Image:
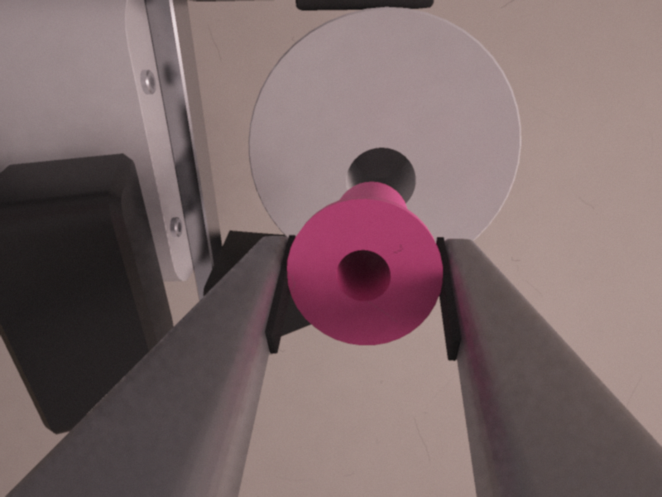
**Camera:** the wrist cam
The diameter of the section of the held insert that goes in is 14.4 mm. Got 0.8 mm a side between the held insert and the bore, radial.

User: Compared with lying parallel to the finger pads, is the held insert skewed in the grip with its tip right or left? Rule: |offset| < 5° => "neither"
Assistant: neither
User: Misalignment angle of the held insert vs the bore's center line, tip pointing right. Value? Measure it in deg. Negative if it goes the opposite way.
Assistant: +1
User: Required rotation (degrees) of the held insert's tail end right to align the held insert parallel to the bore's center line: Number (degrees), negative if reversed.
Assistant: +1
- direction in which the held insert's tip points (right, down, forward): [0.12, -0.29, 0.95]
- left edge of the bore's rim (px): (346, 182)
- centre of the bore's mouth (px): (380, 181)
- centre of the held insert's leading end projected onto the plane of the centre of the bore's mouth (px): (372, 186)
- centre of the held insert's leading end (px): (371, 218)
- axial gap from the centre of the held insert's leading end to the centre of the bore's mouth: 18 mm
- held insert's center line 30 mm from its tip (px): (364, 269)
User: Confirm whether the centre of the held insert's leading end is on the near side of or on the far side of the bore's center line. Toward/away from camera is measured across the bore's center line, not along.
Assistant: far side
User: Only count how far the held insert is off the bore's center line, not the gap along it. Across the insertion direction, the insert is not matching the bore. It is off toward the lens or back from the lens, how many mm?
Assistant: Back from the lens, 1 mm.
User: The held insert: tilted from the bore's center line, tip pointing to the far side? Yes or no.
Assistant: yes
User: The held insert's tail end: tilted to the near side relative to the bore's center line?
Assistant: yes
